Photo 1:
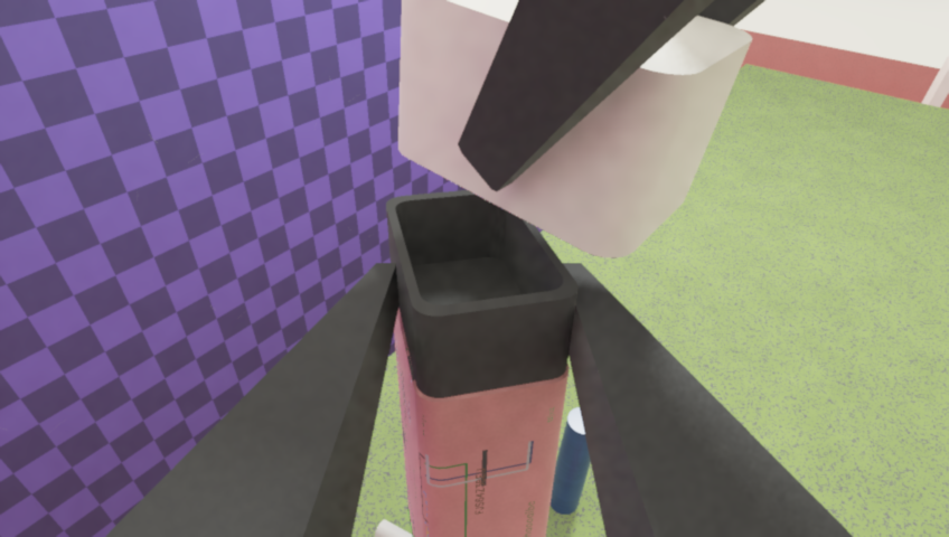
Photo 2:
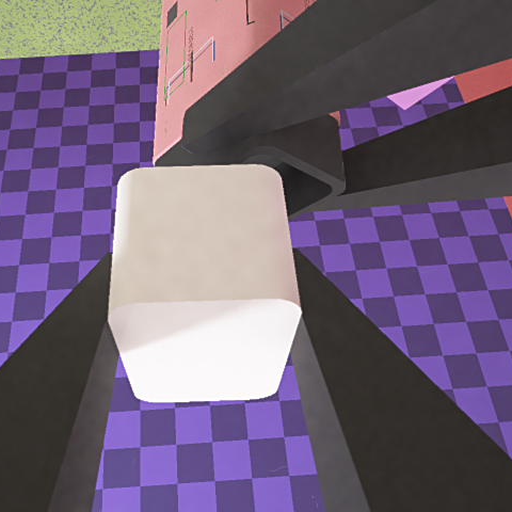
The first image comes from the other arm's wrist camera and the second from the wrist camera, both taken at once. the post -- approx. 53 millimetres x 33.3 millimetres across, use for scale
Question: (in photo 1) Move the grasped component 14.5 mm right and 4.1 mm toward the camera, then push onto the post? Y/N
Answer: No. That move goes the wrong way. Tilt the grasped component's tail end 6.0 deg left and 7.2 deg away from the camera, pivoting on its leading end. Turn it 37.7 deg clockwise, as seen from its tail end. Move the grasped component 14.5 mm left and 4.1 mm toward the camera. Then slide it straight on.
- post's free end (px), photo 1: (470, 239)
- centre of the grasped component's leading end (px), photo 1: (539, 170)
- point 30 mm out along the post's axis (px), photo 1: (472, 107)
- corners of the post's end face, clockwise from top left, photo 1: (383, 197), (506, 186), (586, 295), (415, 319)
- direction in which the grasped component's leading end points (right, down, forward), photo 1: [-0.11, 0.76, 0.64]
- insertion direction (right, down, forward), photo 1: [-0.01, 0.84, 0.54]
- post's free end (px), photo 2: (242, 206)
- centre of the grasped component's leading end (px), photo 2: (201, 240)
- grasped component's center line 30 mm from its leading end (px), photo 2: (205, 347)
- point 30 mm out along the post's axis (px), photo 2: (244, 305)
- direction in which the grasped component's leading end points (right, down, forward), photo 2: [-0.03, -0.84, 0.55]
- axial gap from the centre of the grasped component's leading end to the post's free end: 15.7 mm
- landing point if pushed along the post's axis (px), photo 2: (202, 188)
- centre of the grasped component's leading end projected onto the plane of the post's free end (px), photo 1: (534, 233)
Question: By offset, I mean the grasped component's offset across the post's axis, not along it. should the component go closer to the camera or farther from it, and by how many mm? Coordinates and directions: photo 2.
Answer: farther from the camera, 9.9 mm
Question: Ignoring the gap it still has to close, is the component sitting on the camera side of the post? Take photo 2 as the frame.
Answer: Yes
